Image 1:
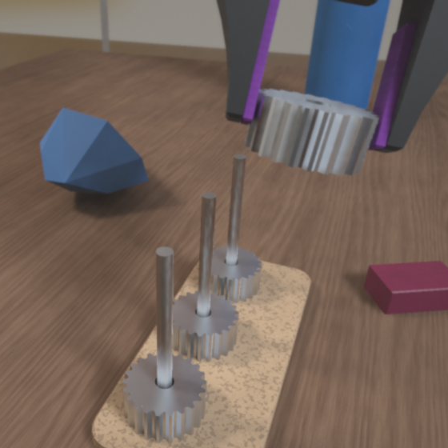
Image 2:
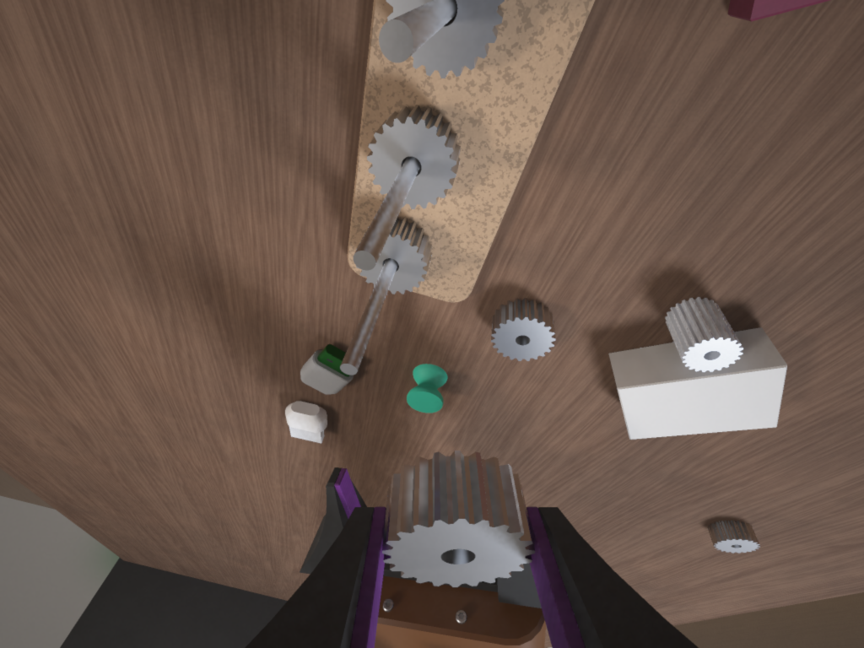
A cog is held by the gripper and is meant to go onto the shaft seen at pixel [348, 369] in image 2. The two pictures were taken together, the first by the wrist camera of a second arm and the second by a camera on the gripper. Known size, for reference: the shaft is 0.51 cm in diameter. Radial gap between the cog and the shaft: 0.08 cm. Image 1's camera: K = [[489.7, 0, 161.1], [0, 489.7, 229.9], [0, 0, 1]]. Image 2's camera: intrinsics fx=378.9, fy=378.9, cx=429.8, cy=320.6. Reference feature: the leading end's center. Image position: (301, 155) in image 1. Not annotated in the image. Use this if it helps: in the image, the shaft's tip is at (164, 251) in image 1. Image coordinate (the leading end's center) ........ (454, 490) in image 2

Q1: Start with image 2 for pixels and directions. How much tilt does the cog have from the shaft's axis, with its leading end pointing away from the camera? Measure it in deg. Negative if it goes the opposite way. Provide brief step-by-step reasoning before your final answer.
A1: Leading end at (454, 490)
10 mm back along its center line: (457, 539)
If it were straight, that would be at (448, 540)
The difference has a component of 3.0 px toward the camera
At about 1.89 px/mm, that's 3.0 / 1.89 = 1.6 mm
Its tail end leans asin(1.6 / 10) = 9° that way, so its leading end points away from the camera
Answer: 9
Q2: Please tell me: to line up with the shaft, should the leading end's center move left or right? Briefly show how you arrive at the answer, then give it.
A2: Leading end at (454, 490), shaft at (348, 369)
Gap along the axis ≈ 30.6 mm
Pushed straight on, it lands at (466, 379)
Its miss has a component of 117.0 px right
Scale that way ≈ 3.53 px/mm
Offset = 117.0 / 3.53 = 33.1 mm
Answer: Left
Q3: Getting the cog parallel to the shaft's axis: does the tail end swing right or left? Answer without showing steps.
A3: Left
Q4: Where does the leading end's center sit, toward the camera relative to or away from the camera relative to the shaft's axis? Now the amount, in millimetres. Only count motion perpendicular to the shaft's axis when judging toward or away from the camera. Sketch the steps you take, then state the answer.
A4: Image 2: leading end at (454, 490), shaft at (348, 369)
Image 1: leading end at (301, 155), shaft at (164, 251)
Let g be the gap along the axis, d the offset away from image 2's camera, and s the offset to the right in image 2
s ≈ 33.1 mm
In image 2 it looks 16.5 mm out along the axis: 0.82 g + 0.57 d - 0.1 s = 16.5
In image 1 it looks 23.9 mm out along the axis: 0.84 g - 0.5 d - 0.19 s = 23.9
Solving: g = 30.5 mm, d = -9.1 mm
Answer: Toward, 9.1 mm
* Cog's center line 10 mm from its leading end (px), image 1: (313, 116)
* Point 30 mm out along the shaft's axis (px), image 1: (164, 153)
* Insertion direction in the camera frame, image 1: [0.00, 0.87, 0.50]
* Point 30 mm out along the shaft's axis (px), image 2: (308, 468)
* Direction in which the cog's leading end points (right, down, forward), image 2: [0.00, -0.59, 0.81]
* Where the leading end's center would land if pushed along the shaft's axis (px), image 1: (286, 258)
